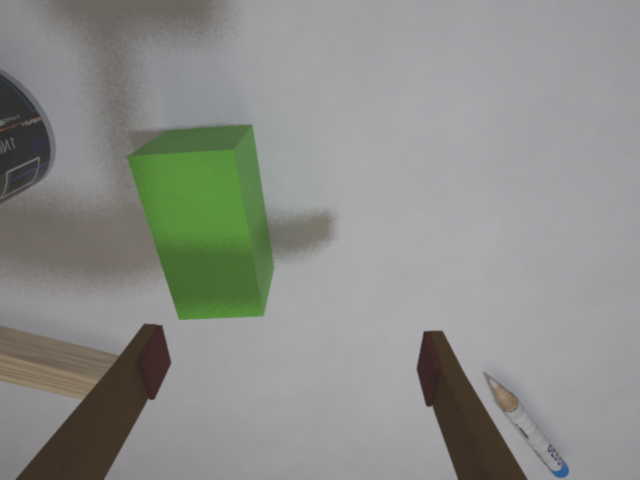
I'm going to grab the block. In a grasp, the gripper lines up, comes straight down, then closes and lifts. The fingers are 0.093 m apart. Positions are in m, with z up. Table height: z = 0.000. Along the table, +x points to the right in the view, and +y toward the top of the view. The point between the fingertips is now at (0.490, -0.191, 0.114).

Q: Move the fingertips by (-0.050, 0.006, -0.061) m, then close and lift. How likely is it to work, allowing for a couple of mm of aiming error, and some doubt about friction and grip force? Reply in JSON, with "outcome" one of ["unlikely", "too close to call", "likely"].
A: {"outcome": "unlikely"}
